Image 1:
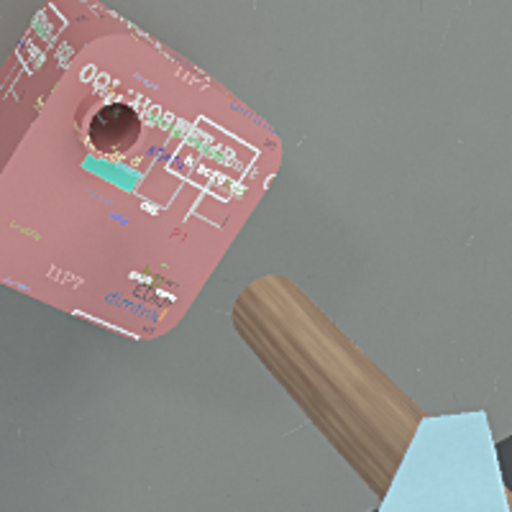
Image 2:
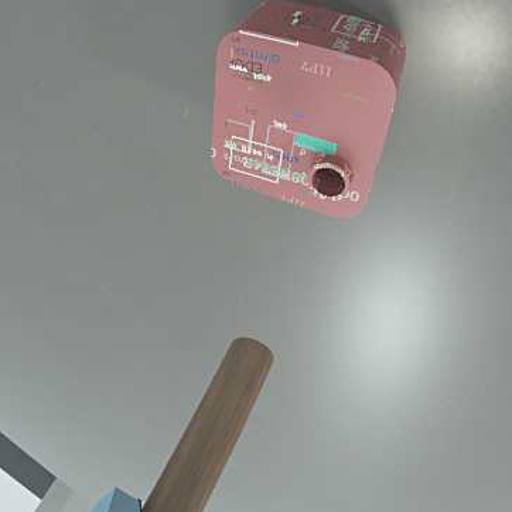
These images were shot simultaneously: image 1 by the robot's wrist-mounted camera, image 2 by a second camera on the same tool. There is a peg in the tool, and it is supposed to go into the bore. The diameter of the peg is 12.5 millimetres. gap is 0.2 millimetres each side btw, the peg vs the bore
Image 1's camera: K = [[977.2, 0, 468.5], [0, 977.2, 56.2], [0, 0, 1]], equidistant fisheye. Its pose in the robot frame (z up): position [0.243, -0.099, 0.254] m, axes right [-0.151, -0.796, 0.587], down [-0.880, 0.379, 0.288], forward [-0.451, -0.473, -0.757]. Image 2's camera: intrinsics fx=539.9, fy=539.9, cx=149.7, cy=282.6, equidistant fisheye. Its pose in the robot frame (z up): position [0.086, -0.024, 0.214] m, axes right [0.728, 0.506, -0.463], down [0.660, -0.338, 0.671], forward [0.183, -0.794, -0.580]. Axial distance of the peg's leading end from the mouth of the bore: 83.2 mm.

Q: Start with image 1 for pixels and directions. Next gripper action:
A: It's lined up and straight, so push it straight in.
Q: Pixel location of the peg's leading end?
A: (267, 308)
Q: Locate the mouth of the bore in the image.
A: (115, 129)
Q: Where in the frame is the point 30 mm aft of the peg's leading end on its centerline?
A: (361, 411)
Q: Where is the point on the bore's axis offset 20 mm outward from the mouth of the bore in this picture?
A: (141, 162)
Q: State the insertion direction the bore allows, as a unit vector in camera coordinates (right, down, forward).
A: [-0.59, -0.29, 0.76]
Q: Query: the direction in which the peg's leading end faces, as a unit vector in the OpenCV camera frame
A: [-0.59, -0.29, 0.76]
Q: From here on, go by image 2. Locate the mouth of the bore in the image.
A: (328, 182)
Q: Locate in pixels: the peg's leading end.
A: (252, 353)
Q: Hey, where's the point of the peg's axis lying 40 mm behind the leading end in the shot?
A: (188, 481)
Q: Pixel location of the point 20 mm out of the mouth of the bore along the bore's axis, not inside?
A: (315, 213)
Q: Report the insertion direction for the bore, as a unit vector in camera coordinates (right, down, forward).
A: [0.46, -0.67, 0.58]
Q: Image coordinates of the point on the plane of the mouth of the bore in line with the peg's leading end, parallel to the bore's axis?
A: (328, 182)
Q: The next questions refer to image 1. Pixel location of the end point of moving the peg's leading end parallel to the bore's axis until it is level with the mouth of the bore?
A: (115, 128)
